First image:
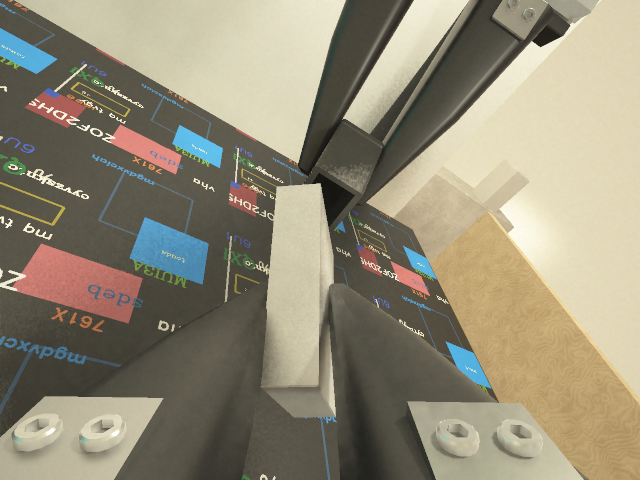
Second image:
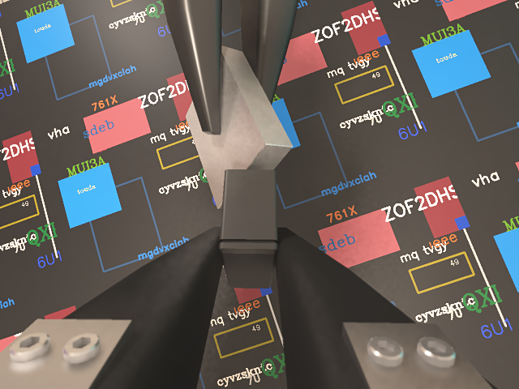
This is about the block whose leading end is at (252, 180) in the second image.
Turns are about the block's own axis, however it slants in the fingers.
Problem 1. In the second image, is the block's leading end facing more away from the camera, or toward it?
toward
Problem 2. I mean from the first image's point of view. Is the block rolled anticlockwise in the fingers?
yes
